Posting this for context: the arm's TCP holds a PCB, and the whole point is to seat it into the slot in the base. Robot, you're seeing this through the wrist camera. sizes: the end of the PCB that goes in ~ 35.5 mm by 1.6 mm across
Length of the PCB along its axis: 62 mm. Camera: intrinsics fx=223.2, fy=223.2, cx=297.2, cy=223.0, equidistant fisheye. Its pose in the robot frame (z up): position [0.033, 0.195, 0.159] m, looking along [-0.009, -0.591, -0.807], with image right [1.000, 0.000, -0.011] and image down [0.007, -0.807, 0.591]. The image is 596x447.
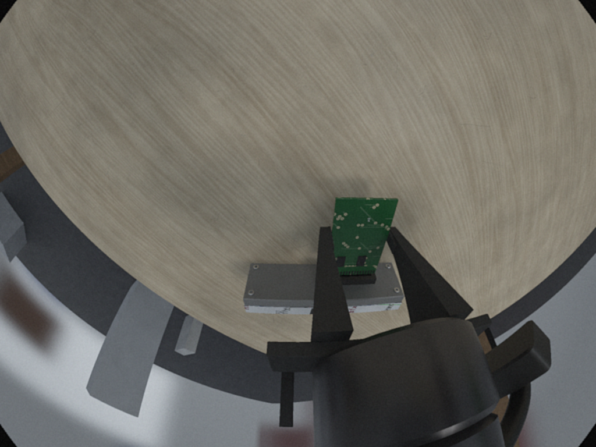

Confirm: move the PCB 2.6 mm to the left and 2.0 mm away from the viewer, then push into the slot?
No. Swing the PCB's tail end 2° away from the viewer, pivoting on its tip. Then make that move, and slide it straight in.

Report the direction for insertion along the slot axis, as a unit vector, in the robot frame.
[0.00, -1.00, 0.00]

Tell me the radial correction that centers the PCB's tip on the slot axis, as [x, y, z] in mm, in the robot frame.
[-1.8, 0.0, -2.8]

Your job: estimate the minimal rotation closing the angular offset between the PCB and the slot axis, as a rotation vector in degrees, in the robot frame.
[-2, 0, 0]

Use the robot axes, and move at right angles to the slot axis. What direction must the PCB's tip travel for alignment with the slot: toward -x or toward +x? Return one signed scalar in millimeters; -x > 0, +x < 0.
1.8

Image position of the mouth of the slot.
(347, 274)

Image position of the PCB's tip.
(351, 273)

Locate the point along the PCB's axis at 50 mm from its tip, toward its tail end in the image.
(364, 217)

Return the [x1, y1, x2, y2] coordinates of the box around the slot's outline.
[322, 272, 371, 276]

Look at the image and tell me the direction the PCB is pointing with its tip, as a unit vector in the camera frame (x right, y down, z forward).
[0.01, 0.78, 0.62]

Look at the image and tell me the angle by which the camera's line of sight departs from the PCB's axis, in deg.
40°

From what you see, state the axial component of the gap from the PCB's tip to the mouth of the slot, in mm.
4.3 mm

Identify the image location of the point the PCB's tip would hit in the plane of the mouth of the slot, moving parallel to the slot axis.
(350, 277)

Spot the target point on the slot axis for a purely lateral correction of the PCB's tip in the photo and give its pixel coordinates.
(348, 270)
